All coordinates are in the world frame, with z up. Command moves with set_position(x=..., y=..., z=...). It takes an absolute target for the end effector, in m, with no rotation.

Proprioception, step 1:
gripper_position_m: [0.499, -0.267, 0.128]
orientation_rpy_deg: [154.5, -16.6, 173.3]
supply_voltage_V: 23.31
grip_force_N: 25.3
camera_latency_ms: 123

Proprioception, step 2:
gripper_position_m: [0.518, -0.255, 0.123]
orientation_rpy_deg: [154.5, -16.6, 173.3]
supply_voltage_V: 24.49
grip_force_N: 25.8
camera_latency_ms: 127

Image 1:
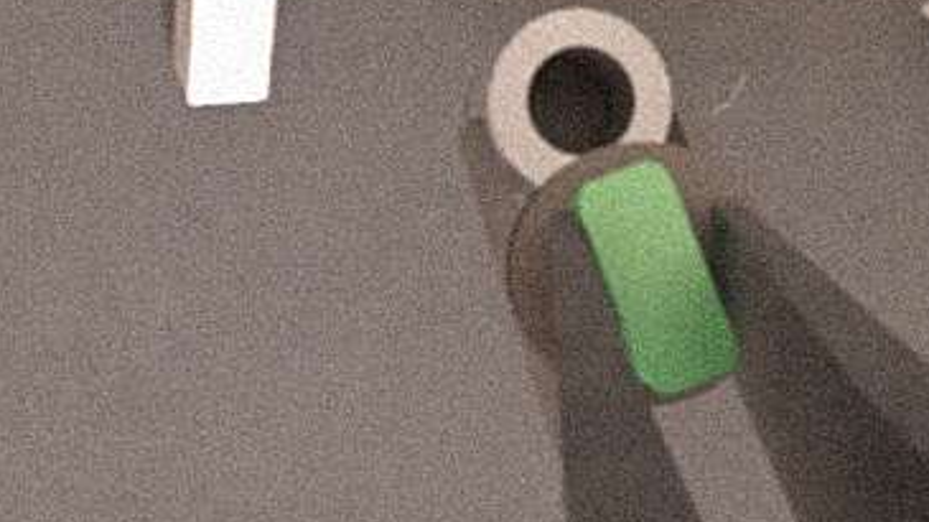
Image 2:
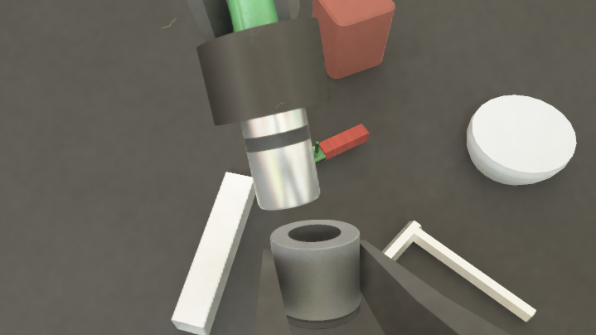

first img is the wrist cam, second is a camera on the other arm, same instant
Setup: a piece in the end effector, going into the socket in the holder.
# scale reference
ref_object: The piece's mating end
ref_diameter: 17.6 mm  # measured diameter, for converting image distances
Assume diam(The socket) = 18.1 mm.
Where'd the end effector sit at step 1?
[0.499, -0.267, 0.128]

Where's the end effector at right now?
[0.518, -0.255, 0.123]
